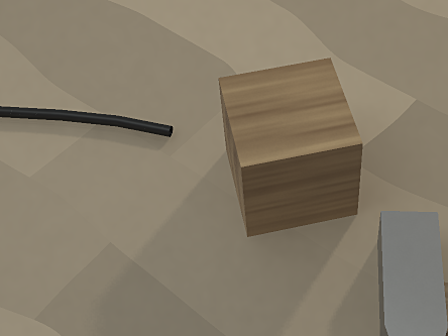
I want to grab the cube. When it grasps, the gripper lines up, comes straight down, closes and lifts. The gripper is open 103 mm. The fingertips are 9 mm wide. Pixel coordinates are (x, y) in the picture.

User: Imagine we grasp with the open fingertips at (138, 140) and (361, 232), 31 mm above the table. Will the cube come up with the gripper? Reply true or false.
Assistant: false
